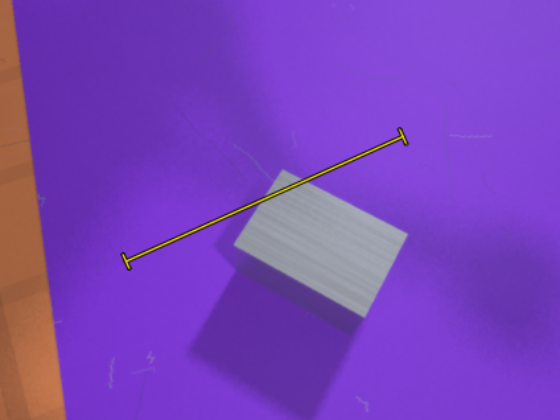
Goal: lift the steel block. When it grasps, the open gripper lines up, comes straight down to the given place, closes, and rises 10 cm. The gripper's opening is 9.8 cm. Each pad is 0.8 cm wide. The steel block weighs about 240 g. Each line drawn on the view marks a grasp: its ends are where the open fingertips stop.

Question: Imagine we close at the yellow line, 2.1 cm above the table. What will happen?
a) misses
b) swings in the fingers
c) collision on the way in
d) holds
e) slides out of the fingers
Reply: e
